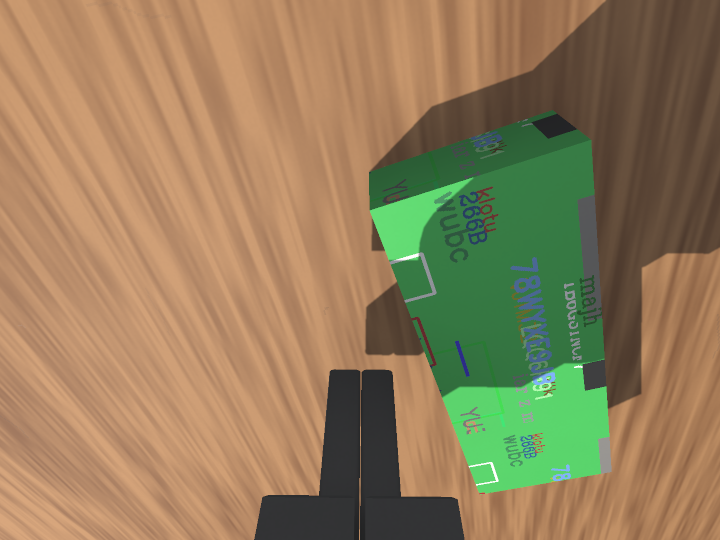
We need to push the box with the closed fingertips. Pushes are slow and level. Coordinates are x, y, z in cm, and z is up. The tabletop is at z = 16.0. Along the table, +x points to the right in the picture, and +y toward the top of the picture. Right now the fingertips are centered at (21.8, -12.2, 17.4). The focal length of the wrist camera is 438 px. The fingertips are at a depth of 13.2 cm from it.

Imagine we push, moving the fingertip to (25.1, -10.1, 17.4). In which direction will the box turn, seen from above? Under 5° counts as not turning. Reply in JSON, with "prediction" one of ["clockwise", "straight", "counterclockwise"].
{"prediction": "clockwise"}
